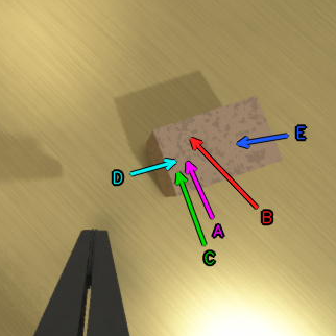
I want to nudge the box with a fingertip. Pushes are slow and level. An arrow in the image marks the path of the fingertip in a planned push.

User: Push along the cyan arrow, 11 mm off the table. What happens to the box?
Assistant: It slides along with almost no turn.
